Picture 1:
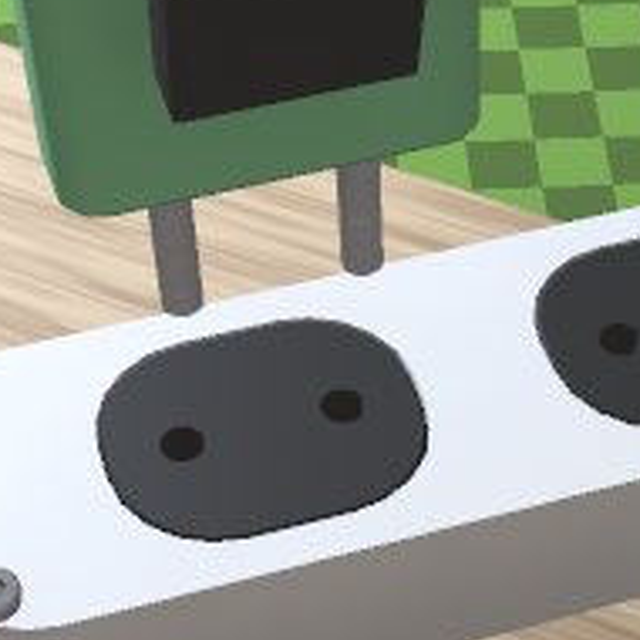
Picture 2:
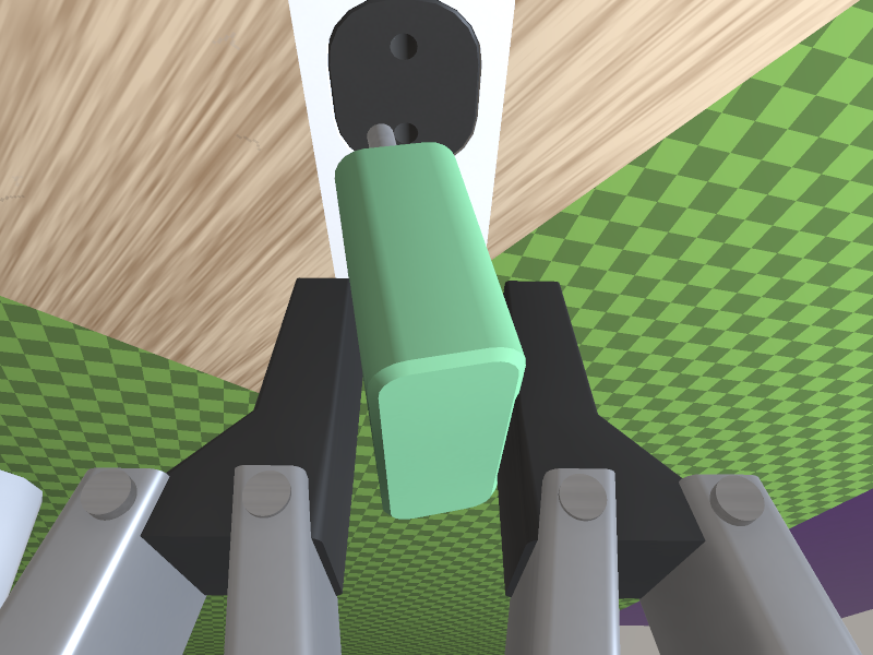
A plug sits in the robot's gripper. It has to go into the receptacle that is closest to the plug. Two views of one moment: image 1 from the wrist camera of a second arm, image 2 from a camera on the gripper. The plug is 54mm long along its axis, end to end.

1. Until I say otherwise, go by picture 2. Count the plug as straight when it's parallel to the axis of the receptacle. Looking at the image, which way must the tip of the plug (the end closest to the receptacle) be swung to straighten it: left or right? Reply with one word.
right

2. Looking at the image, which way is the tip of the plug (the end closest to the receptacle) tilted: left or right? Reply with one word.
left

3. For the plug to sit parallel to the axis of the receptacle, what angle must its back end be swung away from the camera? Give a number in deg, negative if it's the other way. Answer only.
1

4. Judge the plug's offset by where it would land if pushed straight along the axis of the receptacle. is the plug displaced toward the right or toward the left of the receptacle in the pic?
toward the left

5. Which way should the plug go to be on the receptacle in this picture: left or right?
right

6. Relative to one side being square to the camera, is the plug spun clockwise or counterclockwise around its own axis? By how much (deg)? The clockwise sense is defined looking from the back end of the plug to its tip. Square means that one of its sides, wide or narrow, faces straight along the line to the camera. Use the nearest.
7 degrees clockwise

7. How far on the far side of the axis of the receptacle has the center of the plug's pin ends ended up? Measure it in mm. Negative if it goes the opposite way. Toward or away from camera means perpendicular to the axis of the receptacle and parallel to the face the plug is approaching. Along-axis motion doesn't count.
0.9

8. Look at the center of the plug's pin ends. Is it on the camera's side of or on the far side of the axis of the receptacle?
far side
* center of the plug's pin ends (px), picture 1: (273, 286)
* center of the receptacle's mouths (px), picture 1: (263, 424)
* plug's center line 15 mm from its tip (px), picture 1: (262, 161)
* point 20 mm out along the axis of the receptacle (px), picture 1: (257, 302)
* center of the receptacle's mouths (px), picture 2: (405, 92)
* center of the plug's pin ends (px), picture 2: (382, 180)
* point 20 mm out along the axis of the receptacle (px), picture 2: (405, 154)
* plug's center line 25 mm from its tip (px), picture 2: (406, 285)
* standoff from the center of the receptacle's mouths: 26.1 mm
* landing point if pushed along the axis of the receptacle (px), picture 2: (384, 96)
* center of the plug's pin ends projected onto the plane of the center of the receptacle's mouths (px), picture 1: (279, 449)

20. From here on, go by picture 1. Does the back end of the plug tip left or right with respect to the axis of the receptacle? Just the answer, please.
left

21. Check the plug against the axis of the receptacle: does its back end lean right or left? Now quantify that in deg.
2 degrees left
